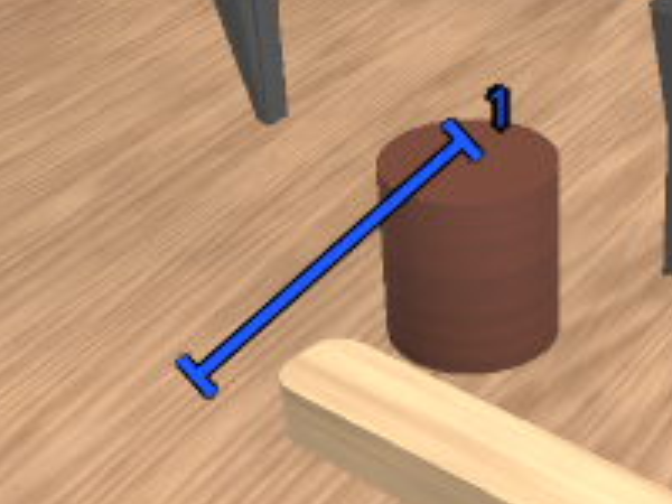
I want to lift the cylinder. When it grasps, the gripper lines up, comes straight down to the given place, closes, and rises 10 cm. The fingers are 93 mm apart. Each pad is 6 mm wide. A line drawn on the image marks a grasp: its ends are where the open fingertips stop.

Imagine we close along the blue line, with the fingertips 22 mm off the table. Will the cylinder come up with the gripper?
No
